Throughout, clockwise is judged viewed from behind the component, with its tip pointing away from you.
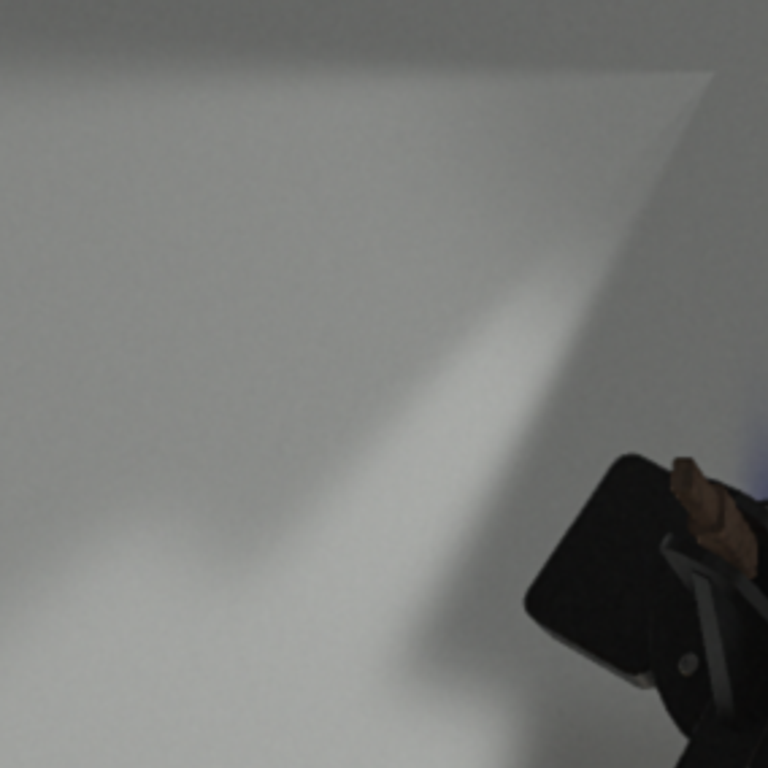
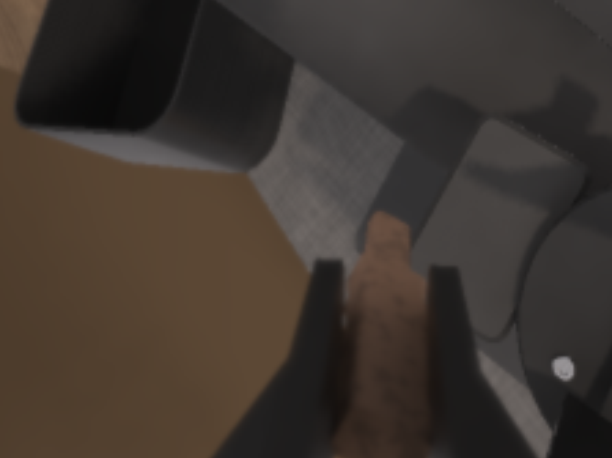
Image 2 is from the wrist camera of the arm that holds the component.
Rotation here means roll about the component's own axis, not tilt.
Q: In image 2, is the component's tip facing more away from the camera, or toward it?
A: away
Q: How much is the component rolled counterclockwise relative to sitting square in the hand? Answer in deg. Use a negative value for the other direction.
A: -27
